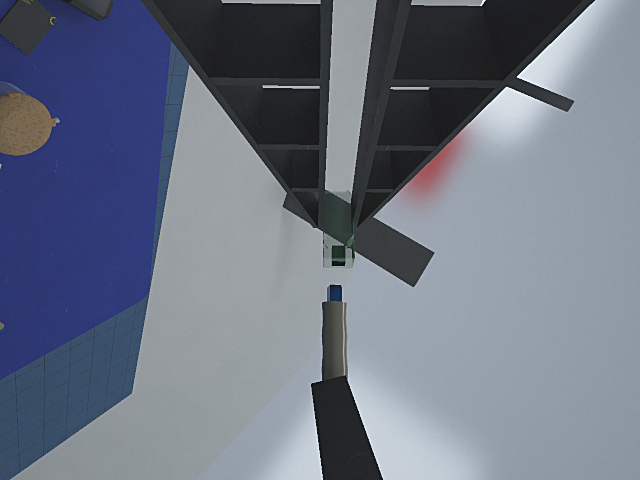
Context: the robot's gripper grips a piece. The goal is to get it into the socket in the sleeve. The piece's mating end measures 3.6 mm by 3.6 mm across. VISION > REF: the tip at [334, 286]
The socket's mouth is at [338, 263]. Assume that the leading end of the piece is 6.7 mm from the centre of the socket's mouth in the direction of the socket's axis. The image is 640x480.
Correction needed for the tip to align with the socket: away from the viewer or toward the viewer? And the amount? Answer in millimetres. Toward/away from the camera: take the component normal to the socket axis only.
toward, 2 mm
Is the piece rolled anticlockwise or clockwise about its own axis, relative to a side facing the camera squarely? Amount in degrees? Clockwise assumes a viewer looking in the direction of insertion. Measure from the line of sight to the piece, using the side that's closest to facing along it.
Can't tell exactly from this view: somewhere between 33 degrees clockwise and 6 degrees anticlockwise. A closer look or another angle would help.
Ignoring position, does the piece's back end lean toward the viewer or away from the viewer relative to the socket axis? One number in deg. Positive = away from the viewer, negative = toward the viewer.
3
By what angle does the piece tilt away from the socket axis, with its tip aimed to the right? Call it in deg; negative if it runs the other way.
0
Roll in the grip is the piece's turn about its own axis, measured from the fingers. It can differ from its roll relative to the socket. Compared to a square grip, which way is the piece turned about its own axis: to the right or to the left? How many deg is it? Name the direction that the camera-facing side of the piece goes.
Unclear from this view: somewhere between 1 degree right and 40 degrees right. I'd look again from closer, or from another side.
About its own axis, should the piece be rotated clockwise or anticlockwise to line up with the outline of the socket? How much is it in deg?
Can't tell exactly from this view: probably between 5 degrees clockwise and 34 degrees anticlockwise. A closer look or another angle would help.
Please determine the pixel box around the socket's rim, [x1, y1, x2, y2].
[331, 261, 345, 265]
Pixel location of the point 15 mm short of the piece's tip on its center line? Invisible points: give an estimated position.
[334, 336]
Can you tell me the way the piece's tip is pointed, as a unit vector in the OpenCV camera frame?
[0.01, -0.94, 0.35]
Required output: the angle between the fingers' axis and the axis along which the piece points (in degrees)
14 degrees
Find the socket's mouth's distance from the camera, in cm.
12.5 cm
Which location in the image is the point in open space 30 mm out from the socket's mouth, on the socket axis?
[340, 364]
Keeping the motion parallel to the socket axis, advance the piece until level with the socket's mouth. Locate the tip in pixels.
[334, 265]
